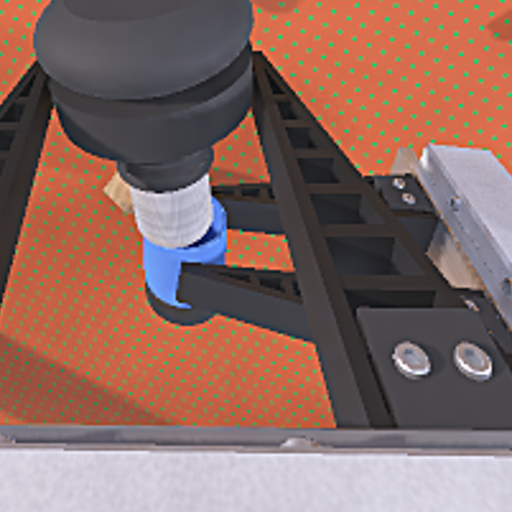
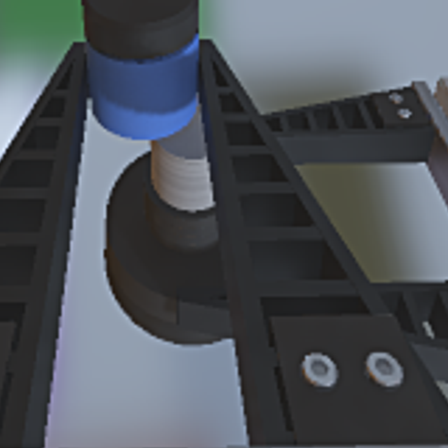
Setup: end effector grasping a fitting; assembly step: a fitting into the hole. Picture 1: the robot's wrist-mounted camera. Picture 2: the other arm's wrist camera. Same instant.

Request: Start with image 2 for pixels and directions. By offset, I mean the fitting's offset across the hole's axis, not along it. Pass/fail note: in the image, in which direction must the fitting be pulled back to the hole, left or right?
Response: Left

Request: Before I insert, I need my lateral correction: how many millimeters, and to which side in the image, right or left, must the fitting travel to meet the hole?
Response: 12.9 mm, left

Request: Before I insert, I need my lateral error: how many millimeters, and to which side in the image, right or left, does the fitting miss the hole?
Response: 12.9 mm, right

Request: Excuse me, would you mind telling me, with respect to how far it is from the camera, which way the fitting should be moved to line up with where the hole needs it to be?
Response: Nearer the camera

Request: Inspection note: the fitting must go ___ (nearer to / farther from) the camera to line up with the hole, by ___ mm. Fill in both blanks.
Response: Nearer to, 4.1 mm

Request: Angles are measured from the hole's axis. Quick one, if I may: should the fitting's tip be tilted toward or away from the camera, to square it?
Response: Away
